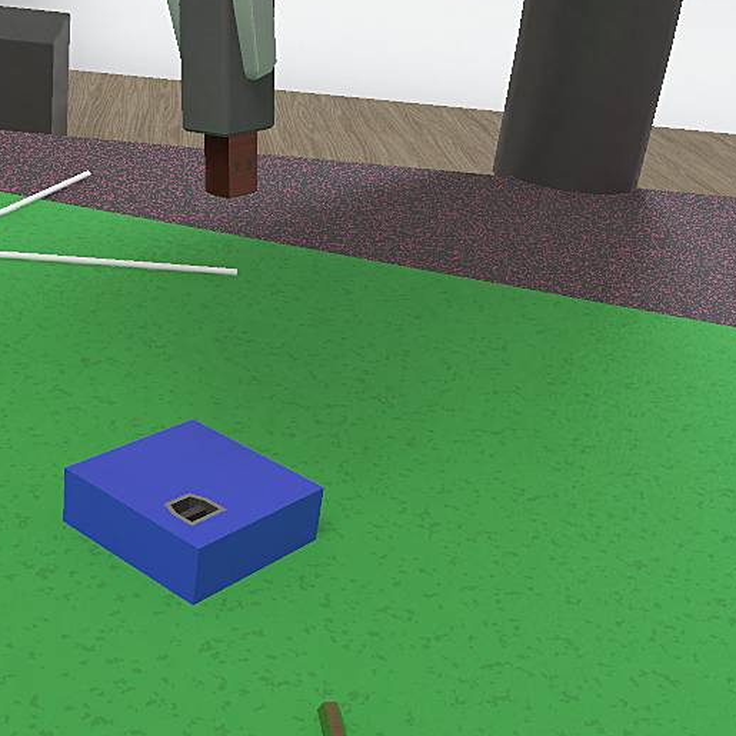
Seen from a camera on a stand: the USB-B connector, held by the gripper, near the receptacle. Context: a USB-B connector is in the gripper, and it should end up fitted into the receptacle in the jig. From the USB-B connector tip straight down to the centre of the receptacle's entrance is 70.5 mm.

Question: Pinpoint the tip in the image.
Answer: [229, 193]
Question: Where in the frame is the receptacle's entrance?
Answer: [192, 508]
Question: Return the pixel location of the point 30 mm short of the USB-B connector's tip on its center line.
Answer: [227, 27]
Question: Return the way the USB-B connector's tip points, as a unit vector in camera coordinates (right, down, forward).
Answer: [0.00, 0.91, 0.42]
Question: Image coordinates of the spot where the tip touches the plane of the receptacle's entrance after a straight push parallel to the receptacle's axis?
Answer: [198, 506]
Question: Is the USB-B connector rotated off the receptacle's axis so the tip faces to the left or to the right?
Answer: Right
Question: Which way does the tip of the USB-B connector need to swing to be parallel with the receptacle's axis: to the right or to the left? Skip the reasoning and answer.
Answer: Left
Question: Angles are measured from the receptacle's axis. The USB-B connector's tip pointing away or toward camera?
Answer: toward
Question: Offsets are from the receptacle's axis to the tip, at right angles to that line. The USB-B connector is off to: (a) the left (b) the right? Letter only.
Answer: b
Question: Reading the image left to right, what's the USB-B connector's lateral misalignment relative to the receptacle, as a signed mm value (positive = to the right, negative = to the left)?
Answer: +1.2 mm
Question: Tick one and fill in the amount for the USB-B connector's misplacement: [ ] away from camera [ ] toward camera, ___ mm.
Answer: Away from camera, 0.9 mm
